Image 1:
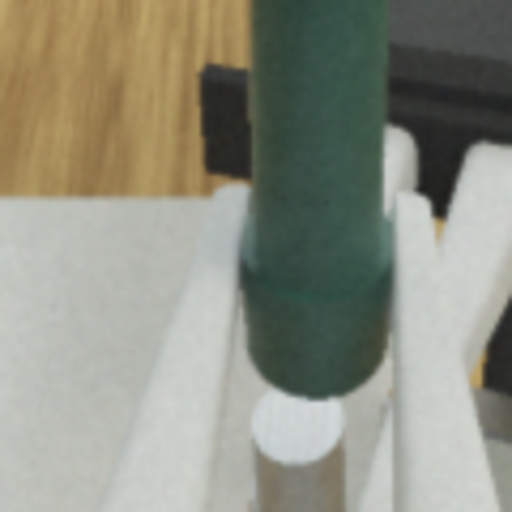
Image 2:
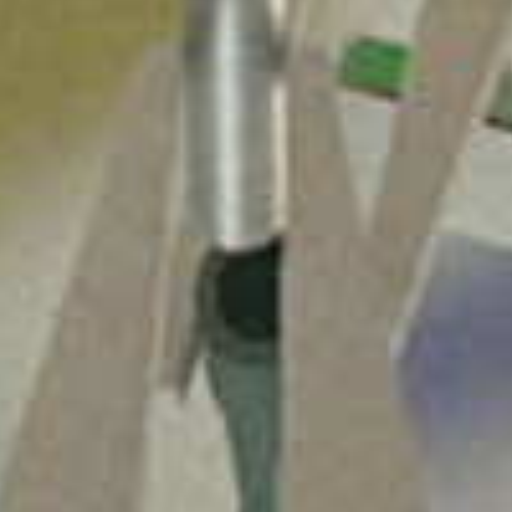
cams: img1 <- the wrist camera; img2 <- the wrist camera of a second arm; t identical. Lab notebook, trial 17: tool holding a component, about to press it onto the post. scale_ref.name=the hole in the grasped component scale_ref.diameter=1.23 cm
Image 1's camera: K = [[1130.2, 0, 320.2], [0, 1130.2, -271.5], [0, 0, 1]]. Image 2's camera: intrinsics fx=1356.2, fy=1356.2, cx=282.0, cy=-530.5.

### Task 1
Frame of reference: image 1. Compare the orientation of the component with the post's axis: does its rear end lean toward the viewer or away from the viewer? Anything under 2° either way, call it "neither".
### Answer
toward
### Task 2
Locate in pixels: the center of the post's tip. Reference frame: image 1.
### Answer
[297, 420]
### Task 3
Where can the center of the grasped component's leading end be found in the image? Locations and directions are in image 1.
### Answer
[317, 334]
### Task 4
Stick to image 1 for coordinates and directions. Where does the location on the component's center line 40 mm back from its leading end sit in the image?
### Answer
[318, 70]
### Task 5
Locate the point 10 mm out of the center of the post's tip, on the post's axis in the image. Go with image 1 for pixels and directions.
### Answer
[294, 358]
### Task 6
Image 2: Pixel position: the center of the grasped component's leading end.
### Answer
[266, 287]
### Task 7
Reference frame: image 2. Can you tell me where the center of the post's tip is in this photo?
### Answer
[240, 200]
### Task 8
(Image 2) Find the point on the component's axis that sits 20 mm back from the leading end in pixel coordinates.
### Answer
[278, 380]
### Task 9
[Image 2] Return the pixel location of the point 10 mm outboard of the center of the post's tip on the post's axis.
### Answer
[241, 259]
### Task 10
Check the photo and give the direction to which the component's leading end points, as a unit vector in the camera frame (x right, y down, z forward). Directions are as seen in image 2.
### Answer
[-0.07, -0.87, -0.49]
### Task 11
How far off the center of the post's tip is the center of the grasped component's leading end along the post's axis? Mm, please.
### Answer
14 mm
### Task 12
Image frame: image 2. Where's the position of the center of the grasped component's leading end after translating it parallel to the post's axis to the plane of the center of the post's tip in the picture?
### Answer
[266, 204]
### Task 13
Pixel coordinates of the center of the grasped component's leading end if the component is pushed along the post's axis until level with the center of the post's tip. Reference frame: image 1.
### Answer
[320, 423]
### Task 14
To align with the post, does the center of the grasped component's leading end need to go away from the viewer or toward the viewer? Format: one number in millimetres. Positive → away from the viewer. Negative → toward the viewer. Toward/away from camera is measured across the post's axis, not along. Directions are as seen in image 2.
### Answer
1
